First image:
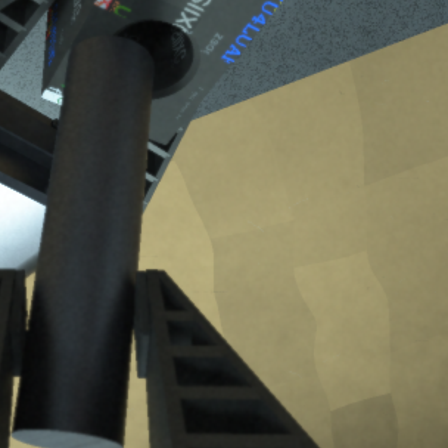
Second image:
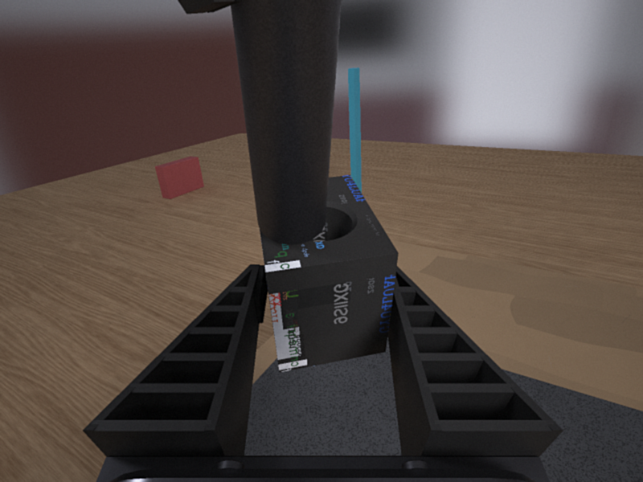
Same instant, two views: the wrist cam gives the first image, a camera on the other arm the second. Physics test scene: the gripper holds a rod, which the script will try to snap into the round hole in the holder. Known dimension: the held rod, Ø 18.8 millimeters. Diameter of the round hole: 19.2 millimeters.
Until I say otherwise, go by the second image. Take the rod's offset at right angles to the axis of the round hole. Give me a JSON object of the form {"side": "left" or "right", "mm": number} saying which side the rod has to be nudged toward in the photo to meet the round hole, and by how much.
{"side": "right", "mm": 7.9}

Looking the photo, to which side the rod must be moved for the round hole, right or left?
Right

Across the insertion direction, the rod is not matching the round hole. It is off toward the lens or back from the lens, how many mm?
Toward the lens, 4.0 mm.

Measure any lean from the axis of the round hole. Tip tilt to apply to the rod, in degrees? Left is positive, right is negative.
-3°

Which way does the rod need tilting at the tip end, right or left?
Right

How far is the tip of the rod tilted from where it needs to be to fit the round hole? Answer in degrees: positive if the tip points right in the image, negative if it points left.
-3°

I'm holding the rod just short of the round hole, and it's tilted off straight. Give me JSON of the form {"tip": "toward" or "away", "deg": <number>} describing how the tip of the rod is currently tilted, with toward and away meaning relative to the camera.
{"tip": "away", "deg": 14}

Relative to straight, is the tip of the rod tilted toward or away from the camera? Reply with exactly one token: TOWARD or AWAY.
AWAY
